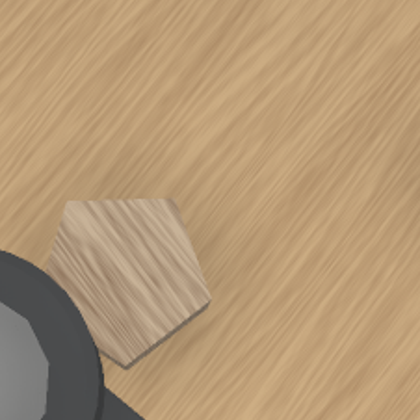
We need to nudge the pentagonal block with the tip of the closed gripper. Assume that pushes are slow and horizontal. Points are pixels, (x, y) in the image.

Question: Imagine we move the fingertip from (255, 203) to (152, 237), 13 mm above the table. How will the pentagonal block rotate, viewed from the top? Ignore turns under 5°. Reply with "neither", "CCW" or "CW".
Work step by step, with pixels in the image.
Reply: In the image, it goes mostly left.
The center of mass is at (123, 279).
The push's line passes above the center of mass.
Pushing left, above the center of mass, turns it counterclockwise.
Answer: CCW
